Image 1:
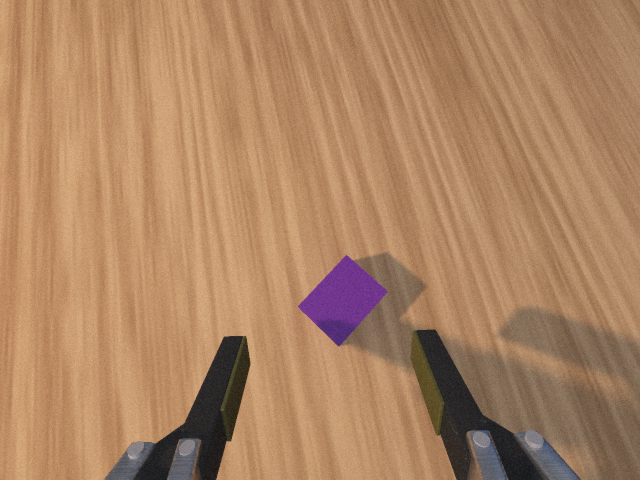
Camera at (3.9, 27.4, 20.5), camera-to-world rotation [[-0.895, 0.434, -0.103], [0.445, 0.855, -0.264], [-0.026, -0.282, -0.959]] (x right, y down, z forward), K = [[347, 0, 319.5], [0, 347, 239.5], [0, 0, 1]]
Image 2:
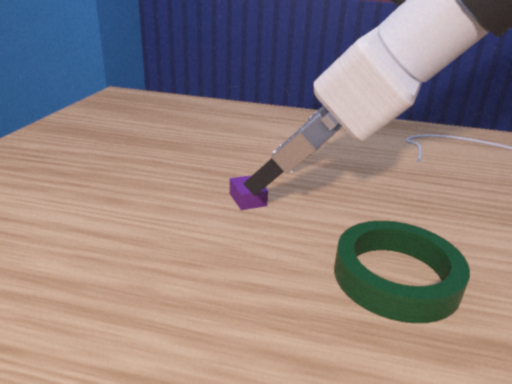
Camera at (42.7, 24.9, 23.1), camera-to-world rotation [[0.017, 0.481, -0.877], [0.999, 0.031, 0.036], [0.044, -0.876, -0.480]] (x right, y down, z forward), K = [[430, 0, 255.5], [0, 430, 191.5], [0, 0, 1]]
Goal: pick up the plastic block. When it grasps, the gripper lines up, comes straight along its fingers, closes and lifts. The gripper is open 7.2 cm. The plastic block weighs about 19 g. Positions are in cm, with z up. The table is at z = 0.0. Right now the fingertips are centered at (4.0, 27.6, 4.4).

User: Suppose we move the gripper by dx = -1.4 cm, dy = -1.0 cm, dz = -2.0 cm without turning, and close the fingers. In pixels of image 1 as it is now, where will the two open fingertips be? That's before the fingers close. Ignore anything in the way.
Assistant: (274, 319) and (415, 314)

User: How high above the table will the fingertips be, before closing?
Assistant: 2.4 cm

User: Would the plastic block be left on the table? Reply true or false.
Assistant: true
